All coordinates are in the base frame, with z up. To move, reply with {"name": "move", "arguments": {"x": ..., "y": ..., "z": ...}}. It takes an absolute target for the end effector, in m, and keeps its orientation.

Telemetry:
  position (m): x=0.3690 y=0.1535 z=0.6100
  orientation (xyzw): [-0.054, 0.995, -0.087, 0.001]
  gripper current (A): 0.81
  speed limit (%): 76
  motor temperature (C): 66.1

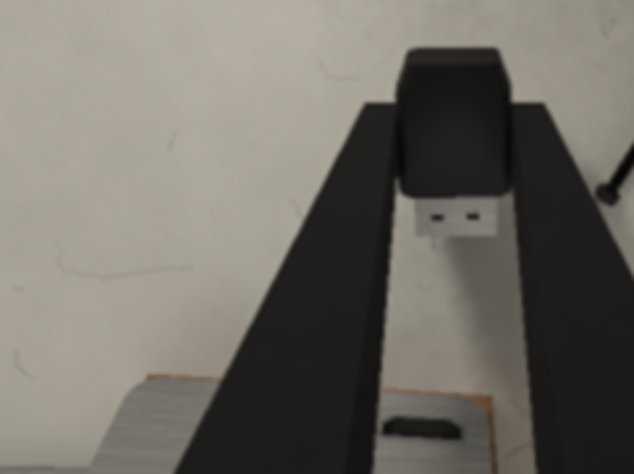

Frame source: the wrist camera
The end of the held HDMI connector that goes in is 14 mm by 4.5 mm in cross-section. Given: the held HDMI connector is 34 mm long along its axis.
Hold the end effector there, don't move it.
{"name": "move", "arguments": {"x": 0.3690, "y": 0.1535, "z": 0.6100}}
